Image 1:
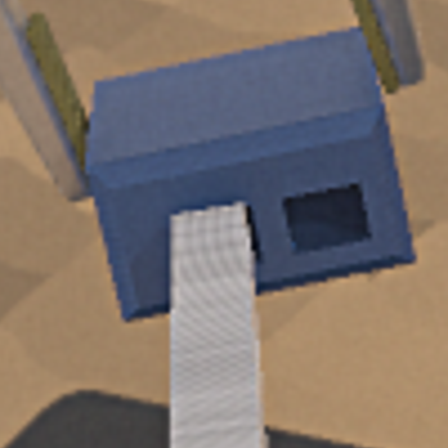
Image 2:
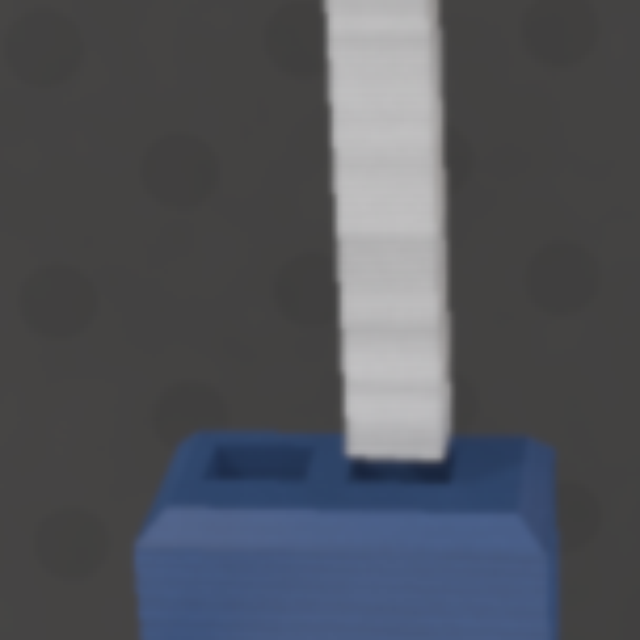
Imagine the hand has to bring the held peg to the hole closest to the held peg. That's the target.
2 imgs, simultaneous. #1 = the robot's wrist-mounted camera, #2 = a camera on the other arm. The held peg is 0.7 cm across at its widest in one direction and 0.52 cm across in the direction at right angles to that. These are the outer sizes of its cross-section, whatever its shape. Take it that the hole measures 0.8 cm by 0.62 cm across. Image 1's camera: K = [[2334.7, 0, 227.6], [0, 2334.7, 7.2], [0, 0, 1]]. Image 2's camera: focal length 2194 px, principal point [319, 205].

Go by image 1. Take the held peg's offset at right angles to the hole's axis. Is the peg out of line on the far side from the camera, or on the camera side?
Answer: On the camera side, 2 mm.
